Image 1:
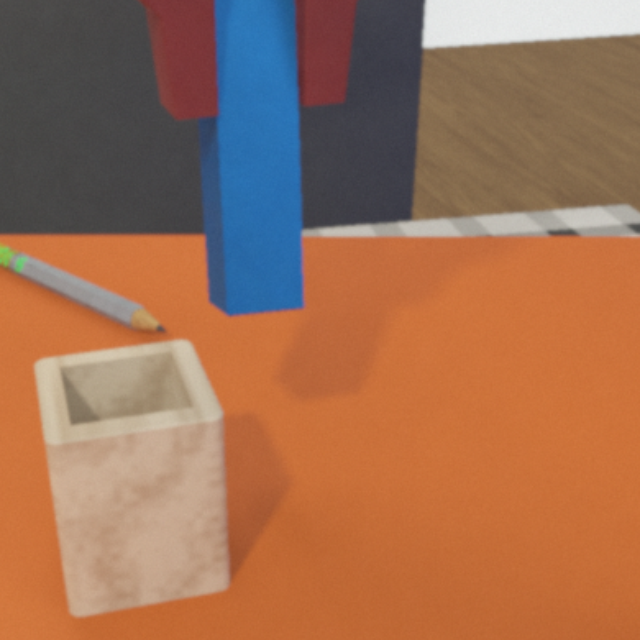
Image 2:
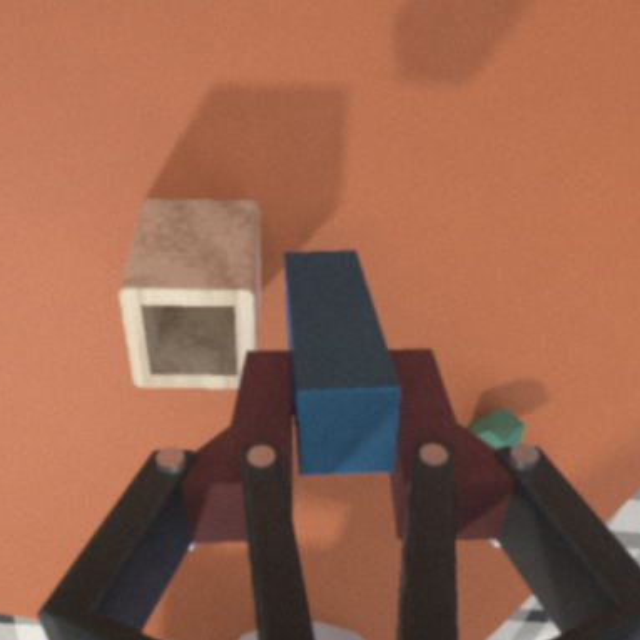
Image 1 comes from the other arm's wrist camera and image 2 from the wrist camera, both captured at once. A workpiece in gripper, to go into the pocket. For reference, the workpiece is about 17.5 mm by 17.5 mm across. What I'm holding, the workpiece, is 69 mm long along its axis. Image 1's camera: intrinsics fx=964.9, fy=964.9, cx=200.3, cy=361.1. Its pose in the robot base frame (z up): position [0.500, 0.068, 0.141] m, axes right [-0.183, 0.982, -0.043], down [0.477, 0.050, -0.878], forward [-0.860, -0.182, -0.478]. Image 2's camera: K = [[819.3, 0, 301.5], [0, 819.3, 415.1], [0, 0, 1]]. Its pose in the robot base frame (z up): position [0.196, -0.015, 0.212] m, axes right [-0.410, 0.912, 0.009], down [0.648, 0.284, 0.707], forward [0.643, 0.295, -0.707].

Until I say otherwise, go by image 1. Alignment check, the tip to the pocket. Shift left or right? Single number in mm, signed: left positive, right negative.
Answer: 29.1
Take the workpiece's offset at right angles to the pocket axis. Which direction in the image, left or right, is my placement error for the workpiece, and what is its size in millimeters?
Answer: Right, 29.1 mm
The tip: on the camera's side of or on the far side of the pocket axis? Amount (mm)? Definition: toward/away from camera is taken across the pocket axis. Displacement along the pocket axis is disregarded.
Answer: Far side, 27.5 mm
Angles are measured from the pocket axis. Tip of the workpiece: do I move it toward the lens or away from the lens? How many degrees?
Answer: Away from the lens, 14°
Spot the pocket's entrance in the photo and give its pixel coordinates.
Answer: [123, 386]
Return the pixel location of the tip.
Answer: [254, 306]
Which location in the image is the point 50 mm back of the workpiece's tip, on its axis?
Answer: [245, 77]
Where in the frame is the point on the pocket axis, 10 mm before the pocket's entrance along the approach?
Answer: [119, 342]
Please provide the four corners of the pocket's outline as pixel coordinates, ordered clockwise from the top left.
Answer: [59, 367], [171, 351], [194, 407], [70, 425]
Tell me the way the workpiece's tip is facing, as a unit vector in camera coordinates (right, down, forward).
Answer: [0.06, 0.97, 0.25]
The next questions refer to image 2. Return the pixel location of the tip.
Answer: [320, 284]
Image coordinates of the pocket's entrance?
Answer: [191, 341]
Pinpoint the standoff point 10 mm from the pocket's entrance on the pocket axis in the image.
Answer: [187, 366]
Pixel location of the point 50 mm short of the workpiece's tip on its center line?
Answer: [338, 381]
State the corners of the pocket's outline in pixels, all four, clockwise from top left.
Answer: [140, 304], [234, 306], [237, 375], [150, 374]
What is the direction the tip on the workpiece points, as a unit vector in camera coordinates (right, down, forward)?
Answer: [-0.05, -0.51, 0.86]
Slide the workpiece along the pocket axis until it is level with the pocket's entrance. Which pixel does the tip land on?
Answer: [319, 276]
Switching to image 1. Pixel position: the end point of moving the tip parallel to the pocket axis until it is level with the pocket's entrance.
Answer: [255, 319]
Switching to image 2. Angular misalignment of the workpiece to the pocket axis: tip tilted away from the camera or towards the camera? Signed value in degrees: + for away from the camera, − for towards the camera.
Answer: 14
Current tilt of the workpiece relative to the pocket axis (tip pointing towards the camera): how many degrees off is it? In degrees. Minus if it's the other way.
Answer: -14
